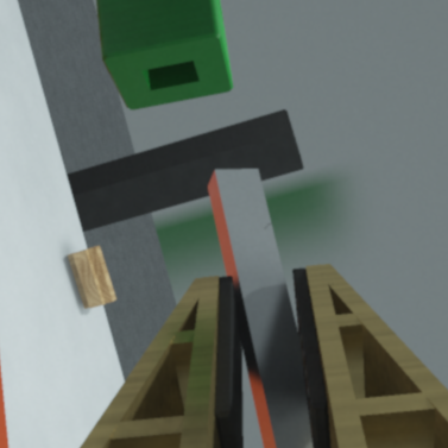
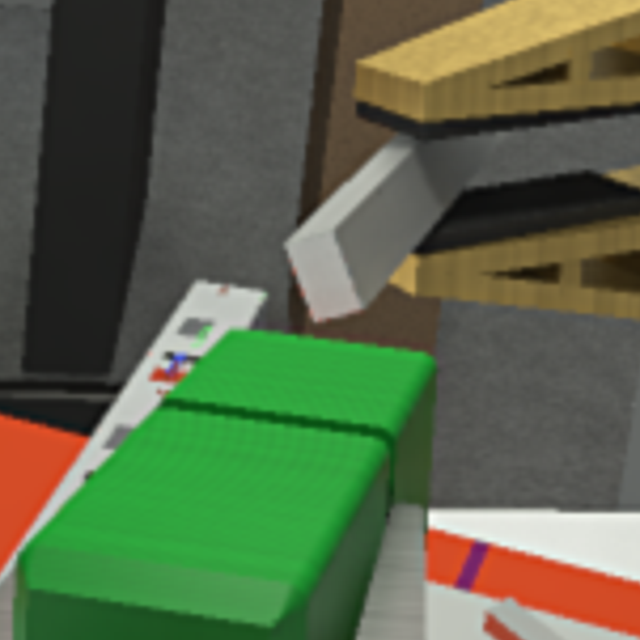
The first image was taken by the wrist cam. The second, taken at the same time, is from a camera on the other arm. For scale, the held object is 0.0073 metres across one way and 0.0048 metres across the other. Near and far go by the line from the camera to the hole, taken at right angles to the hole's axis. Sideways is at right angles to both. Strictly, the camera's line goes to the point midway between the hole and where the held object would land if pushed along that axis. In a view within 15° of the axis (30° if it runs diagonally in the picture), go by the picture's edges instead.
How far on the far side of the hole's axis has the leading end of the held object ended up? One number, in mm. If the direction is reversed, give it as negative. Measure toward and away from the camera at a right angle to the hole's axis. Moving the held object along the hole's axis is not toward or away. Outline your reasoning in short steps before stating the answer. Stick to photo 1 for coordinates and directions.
Photo 1: tip at (232, 177), hole at (171, 76)
Photo 2: tip at (323, 277), hole at (323, 461)
Let g be the gap along the axis, d the offset away from photo 1's camera, and s the offset to the right in photo 1
s ≈ 7.5 mm
In photo 1 it looks 16.4 mm out along the axis: 0.83 g + 0.55 d - 0.02 s = 16.4
In photo 2 it looks -8.2 mm across the axis (right is positive): -0.84 d - 0.55 s = -8.2
Solving: g = 16.7 mm, d = 4.9 mm
Answer: 4.9

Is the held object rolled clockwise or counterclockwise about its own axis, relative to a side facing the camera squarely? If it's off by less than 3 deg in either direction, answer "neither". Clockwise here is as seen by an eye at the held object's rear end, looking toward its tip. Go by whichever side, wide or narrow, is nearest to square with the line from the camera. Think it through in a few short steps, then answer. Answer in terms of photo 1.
Across its tip, its midline runs from (210, 177) to (253, 176)
Square to the camera, that would run from (210, 182) to (254, 171)
So it's rolled about 22° clockwise
Answer: clockwise

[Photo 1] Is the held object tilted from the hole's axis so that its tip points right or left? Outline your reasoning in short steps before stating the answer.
Tip at (232, 177)
30 mm back along its center line: (272, 350)
If it were straight, that would be at (258, 357)
The difference has a component of 13.6 px right
At about 6.7 px/mm, that's 13.6 / 6.7 = 2.0 mm
Its rear end leans asin(2.0 / 30) = 4° that way, so its tip points left
Answer: left

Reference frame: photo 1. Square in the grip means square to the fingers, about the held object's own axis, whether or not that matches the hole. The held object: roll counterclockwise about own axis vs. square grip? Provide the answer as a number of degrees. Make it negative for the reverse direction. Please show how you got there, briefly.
Across its tip, its midline runs from (210, 177) to (253, 176)
Square in the fingers, that would run from (210, 182) to (254, 171)
So it's rolled about 21° clockwise
Answer: -21

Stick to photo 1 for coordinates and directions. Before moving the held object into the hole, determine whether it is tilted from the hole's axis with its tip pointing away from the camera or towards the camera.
away

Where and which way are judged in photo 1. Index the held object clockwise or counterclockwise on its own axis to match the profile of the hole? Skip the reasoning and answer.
counterclockwise

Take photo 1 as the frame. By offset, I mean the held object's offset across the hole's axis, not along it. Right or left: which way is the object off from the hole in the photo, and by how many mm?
Right, 7.5 mm
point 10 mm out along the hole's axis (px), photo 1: (178, 131)
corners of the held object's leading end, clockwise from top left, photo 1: (214, 169), (257, 168), (249, 184), (207, 185)
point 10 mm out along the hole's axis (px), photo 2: (361, 401)
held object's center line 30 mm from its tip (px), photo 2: (434, 156)
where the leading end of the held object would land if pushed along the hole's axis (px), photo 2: (254, 358)
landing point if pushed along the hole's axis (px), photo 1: (219, 86)

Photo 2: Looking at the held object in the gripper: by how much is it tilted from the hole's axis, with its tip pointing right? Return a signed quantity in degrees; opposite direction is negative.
-2

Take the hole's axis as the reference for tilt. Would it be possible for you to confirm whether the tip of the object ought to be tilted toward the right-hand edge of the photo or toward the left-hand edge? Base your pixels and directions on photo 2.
It ought to be tilted toward the right-hand edge.
